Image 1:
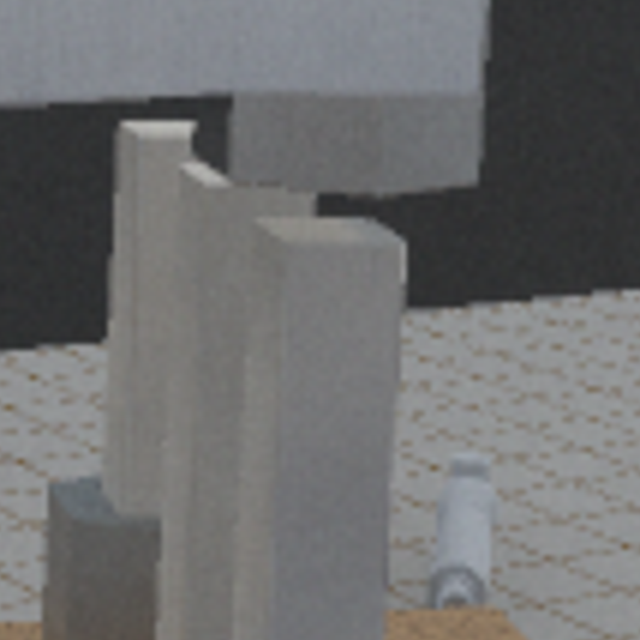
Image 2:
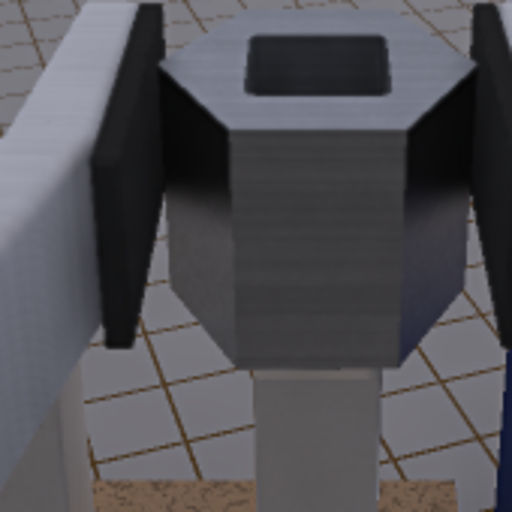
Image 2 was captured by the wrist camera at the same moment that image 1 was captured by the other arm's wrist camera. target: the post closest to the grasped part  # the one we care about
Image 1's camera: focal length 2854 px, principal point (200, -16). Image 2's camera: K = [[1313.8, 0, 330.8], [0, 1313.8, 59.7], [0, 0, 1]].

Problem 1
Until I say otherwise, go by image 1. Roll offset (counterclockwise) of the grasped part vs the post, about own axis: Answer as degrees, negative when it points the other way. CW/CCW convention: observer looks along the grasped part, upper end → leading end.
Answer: 0.0

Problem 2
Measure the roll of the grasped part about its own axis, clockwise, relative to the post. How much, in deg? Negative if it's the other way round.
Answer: 0.0
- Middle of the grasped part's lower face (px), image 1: (332, 171)
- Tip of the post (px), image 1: (329, 230)
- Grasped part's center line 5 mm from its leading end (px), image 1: (335, 120)
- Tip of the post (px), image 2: (317, 338)
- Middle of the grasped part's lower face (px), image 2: (317, 290)
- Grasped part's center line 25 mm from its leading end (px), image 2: (318, 63)
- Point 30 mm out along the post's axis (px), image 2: (317, 73)
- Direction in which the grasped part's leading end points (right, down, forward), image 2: [-0.01, 0.90, 0.43]
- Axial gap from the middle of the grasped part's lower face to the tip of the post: 6.0 mm
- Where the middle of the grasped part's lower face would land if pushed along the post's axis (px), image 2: (317, 338)
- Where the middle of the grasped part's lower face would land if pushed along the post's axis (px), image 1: (329, 230)
